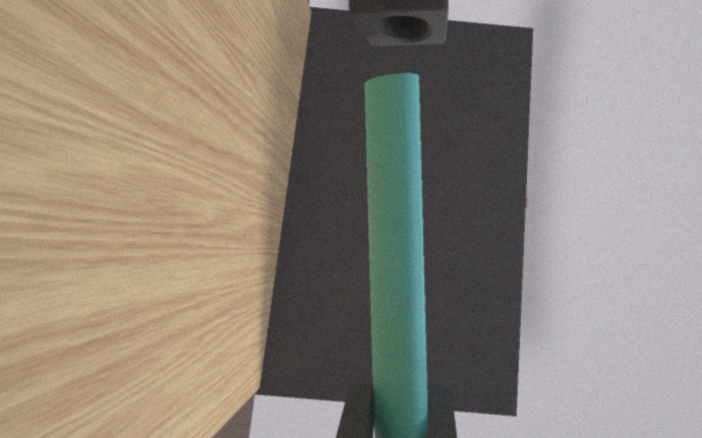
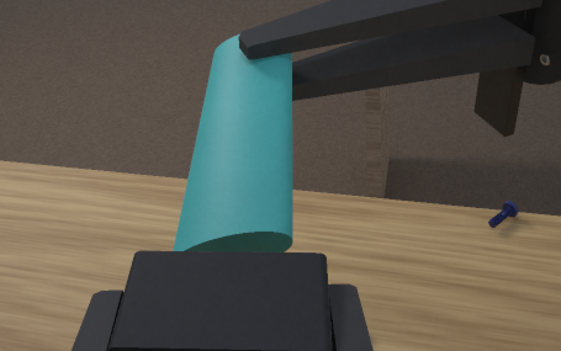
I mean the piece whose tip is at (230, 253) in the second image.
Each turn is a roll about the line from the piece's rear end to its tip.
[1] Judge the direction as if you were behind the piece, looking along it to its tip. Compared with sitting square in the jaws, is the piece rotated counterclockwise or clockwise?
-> clockwise
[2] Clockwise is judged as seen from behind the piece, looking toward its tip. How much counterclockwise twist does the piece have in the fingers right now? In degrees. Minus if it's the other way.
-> -19
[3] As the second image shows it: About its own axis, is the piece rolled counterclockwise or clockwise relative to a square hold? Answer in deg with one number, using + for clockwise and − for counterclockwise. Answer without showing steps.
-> -19
